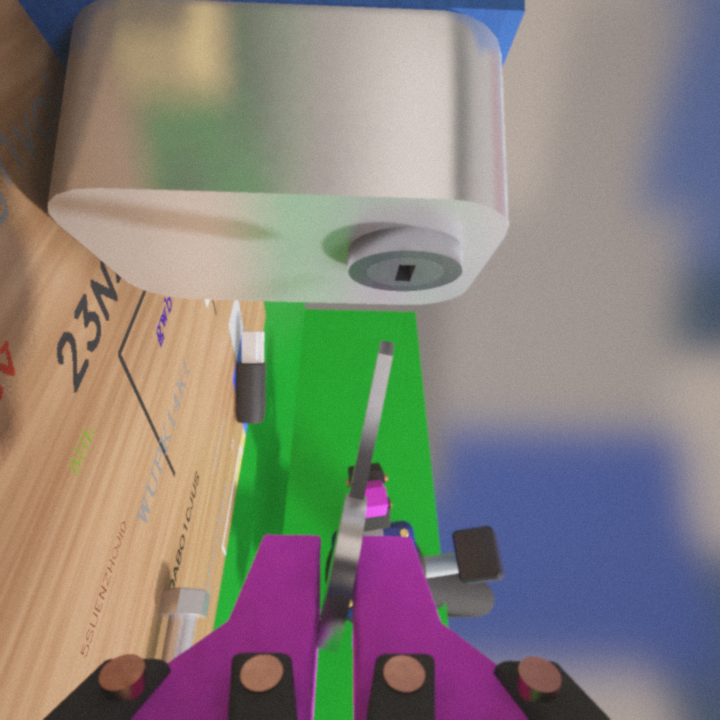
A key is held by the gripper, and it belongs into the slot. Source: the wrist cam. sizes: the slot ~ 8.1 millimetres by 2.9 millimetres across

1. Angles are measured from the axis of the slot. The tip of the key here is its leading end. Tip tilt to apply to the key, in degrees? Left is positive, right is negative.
+11°
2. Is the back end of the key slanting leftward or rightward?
It slants leftward.
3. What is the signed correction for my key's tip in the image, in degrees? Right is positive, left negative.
-11°
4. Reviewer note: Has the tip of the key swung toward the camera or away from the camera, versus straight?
The tip has swung 2° away from the camera.
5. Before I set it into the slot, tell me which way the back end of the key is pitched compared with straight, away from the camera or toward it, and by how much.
Toward the camera by 2°
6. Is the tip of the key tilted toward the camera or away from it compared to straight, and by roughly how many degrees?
Away from the camera, 2°
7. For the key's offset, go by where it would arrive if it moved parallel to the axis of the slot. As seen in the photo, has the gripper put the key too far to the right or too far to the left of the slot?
It has put it too far to the left.
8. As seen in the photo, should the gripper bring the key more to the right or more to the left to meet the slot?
It should bring it more to the right.
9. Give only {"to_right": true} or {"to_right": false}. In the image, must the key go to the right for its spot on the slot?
{"to_right": true}
